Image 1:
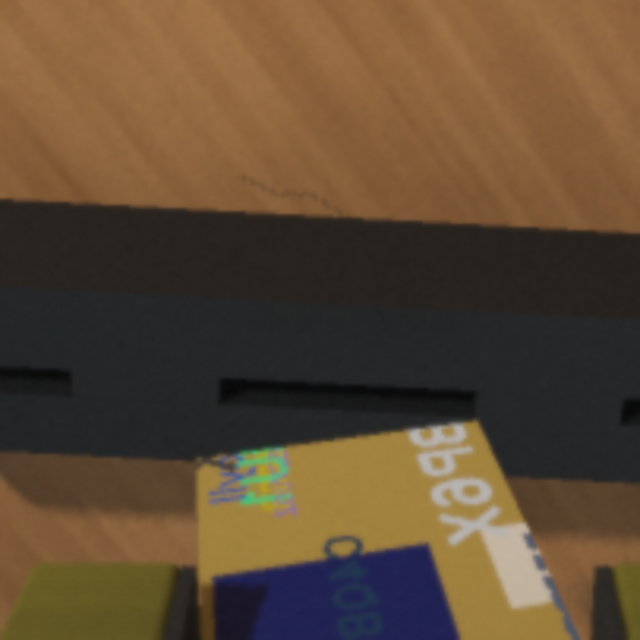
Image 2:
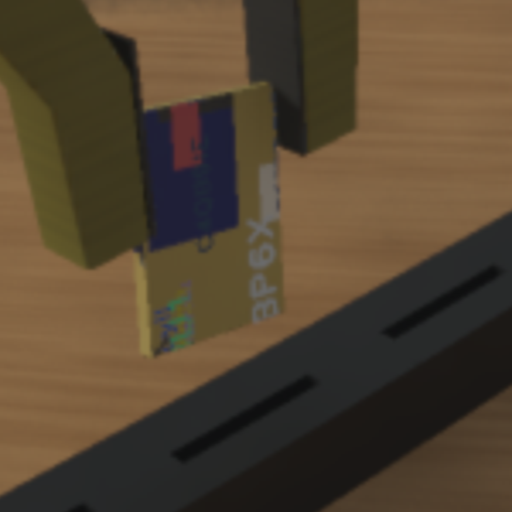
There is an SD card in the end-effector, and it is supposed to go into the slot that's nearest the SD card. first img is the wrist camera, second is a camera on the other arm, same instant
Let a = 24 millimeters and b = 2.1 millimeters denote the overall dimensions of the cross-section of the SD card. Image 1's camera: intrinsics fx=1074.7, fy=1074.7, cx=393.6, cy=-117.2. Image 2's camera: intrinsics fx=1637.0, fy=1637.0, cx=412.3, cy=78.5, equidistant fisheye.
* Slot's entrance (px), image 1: [347, 397]
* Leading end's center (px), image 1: [340, 449]
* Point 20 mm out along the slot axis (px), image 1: [337, 580]
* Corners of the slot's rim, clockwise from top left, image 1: [218, 377], [477, 391], [475, 417], [218, 404]
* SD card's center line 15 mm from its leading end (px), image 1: [371, 576]
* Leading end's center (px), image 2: [215, 333]
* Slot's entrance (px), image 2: [247, 417]
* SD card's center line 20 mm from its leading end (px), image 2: [206, 187]
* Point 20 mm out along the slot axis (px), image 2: [235, 292]
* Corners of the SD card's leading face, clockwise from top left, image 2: [141, 355], [274, 309], [284, 312], [151, 359]
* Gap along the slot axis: 11.7 mm
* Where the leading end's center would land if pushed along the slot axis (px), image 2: [222, 404]
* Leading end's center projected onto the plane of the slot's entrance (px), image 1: [346, 355]
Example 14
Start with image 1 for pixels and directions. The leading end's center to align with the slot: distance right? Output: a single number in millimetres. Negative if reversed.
0.4
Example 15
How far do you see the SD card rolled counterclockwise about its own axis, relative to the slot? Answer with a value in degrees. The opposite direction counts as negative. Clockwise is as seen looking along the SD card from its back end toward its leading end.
3
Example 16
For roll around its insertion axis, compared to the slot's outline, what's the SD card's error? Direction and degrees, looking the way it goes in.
Counterclockwise 3°
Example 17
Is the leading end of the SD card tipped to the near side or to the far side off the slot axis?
Far side
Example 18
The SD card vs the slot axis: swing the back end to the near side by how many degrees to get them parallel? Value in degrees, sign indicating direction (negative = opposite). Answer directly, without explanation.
-11
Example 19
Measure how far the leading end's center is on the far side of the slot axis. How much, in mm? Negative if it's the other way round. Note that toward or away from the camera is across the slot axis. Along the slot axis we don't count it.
-4.7
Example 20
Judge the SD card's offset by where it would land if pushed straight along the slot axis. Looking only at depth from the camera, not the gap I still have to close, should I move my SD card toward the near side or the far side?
Toward the far side.
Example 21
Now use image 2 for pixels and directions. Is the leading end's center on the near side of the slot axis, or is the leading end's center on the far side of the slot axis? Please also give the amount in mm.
3.5 mm to the far side
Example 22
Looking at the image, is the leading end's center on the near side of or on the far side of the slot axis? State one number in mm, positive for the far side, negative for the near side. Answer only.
3.5
